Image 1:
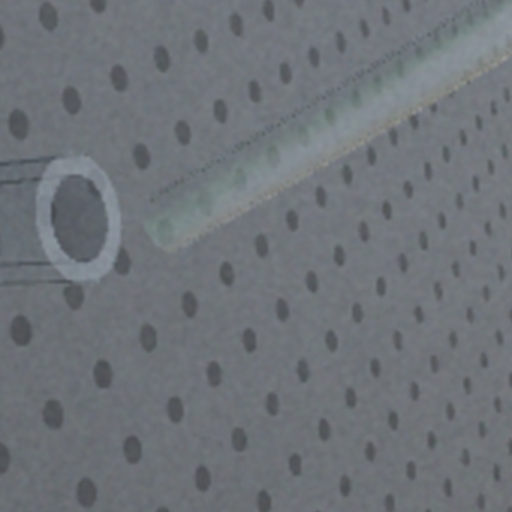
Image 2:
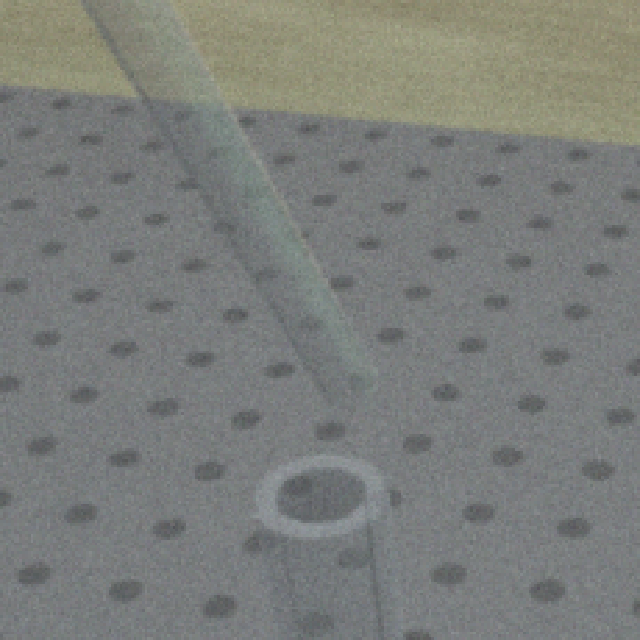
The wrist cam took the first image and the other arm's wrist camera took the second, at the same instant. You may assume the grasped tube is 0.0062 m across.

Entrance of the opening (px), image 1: [80, 218]
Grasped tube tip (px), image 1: [160, 225]
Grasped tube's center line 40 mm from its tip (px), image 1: [479, 37]
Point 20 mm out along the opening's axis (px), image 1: [222, 206]
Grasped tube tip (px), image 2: [350, 385]
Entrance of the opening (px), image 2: [320, 495]
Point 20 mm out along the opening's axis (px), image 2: [298, 339]
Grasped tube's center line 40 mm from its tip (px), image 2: [172, 81]
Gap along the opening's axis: 15 mm
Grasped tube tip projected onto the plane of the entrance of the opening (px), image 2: [364, 503]
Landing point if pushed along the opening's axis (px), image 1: [52, 233]
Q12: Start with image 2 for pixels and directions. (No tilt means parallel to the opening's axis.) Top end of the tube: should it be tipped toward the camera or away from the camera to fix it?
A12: away
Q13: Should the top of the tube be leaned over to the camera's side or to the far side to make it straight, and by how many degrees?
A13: To the far side, 13 degrees.
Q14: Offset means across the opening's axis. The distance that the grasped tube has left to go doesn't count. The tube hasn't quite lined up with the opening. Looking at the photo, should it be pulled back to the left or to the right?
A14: It should be pulled back to the left.
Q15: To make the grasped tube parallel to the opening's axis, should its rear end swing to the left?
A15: No
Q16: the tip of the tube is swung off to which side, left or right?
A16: right
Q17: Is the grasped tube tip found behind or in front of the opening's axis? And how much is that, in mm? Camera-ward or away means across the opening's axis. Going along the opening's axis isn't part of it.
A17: In front, 2 mm
